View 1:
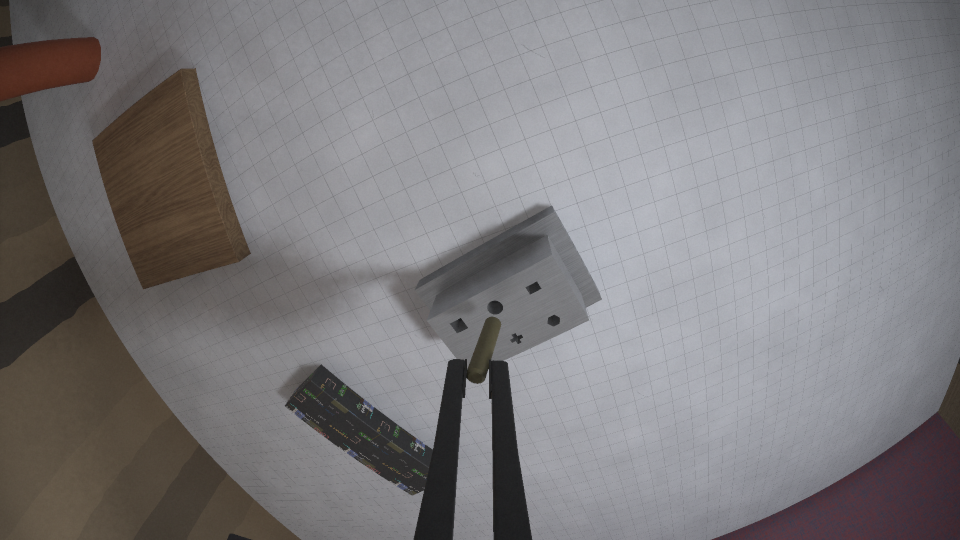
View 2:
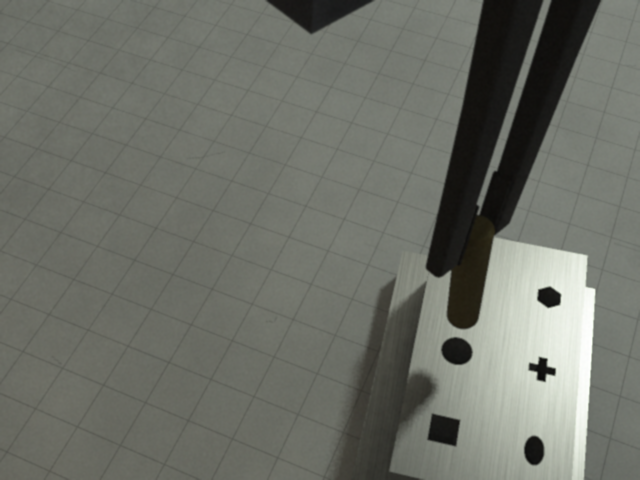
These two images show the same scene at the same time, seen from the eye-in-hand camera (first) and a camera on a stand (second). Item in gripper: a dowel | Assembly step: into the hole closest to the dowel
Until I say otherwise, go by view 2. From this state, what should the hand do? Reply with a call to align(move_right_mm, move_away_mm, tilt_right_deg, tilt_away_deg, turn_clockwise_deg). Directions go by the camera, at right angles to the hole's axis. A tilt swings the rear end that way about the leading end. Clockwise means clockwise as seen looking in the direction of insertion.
align(1.1, -0.5, 3, 6, 0)

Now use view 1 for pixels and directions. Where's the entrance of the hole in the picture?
(495,307)

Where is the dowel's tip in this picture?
(493,322)

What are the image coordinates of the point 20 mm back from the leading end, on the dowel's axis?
(485,345)

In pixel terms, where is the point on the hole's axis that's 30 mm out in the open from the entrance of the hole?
(492,339)

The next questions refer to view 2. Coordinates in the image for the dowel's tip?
(462,316)

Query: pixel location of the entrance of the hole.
(456,351)

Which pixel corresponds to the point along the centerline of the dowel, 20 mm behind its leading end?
(467,279)

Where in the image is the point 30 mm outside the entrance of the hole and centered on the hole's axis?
(474,292)

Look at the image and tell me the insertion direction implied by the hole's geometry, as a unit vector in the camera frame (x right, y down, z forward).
[-0.01, 0.58, 0.81]

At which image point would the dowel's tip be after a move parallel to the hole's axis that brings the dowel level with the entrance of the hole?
(453,348)

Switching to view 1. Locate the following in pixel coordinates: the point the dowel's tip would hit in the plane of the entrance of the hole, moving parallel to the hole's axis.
(494,305)
